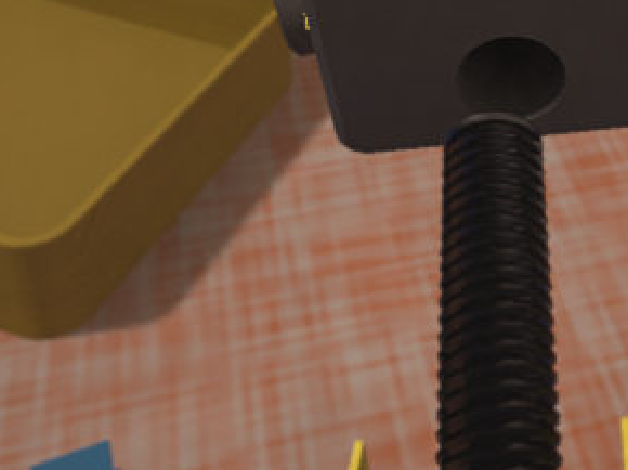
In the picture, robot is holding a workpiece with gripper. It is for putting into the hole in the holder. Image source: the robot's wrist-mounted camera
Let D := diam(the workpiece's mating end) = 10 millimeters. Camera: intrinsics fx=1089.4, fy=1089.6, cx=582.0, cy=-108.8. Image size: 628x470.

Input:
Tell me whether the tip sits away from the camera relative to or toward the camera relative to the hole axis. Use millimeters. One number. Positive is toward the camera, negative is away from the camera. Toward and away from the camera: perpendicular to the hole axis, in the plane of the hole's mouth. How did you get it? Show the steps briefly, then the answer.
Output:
Tip at (492, 140), hole at (511, 80)
Gap along the axis ≈ 8.1 mm
Pushed straight in, it lands at (493, 86)
Its miss has a component of 5.7 px away from the camera
Scale that way ≈ 7.5 px/mm
Offset = 5.7 / 7.5 = 0.8 mm
Answer: -0.8
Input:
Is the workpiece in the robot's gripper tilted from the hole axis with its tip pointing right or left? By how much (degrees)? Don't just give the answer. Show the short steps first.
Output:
Tip at (492, 140)
20 mm back along its center line: (496, 339)
If it were straight, that would be at (490, 310)
The difference has a component of 5.6 px right
At about 12.11 px/mm, that's 5.6 / 12.11 = 0.5 mm
Its tail end leans asin(0.5 / 20) = 1° that way, so its tip points left
Answer: Left, 1°
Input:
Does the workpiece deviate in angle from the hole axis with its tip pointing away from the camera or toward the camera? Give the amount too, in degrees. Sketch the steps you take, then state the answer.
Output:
If it were straight, the workpiece would be seen about 43° from end-on
It's seen about 54° from end-on
Its tail end leans 54 - 43 = 11° away from the camera, so its tip points toward the camera
Answer: Toward, 11°
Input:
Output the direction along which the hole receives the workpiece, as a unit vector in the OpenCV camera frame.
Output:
[-0.06, -0.50, 0.86]
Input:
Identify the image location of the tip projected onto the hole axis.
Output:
(512, 134)
